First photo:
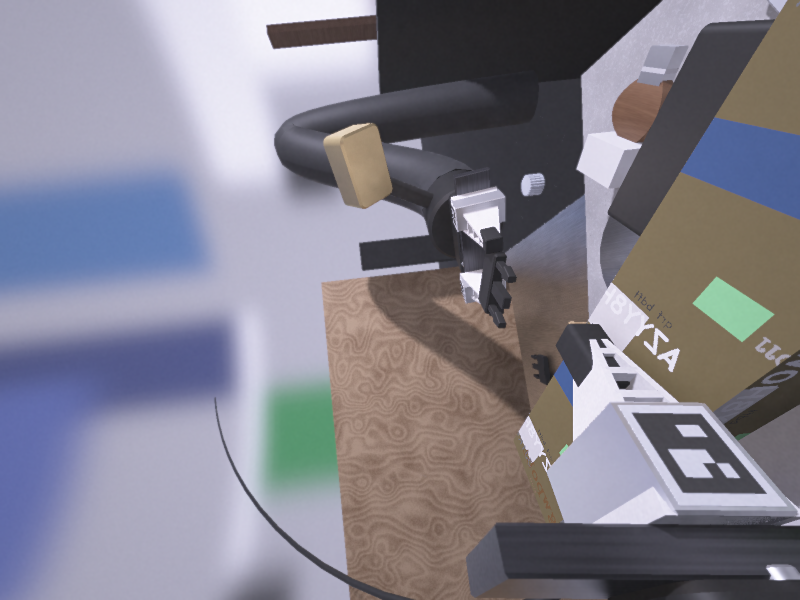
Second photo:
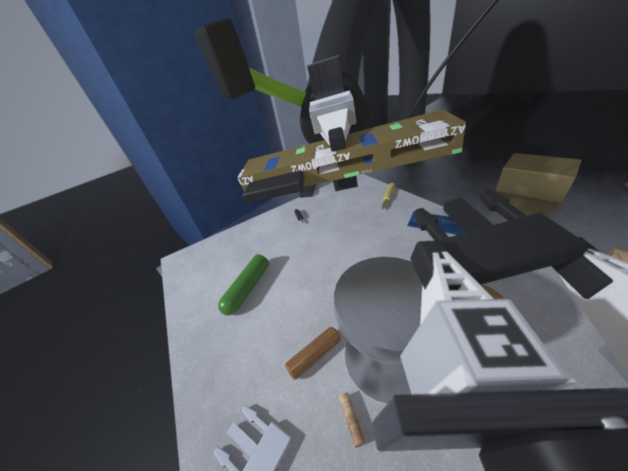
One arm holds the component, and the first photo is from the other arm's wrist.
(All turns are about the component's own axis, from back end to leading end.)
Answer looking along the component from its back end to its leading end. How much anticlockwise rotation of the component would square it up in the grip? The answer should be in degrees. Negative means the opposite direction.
-13
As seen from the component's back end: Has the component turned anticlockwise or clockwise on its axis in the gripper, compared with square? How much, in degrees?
anticlockwise, 13°
